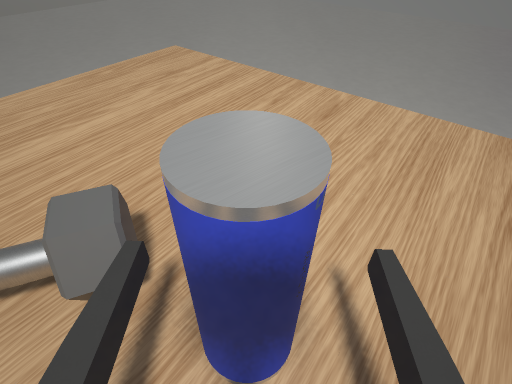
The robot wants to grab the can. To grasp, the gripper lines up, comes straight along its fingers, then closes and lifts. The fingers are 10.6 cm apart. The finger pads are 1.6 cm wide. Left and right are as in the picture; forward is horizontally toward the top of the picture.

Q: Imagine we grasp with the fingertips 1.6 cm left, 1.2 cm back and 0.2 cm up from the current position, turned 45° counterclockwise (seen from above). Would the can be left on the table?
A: No.
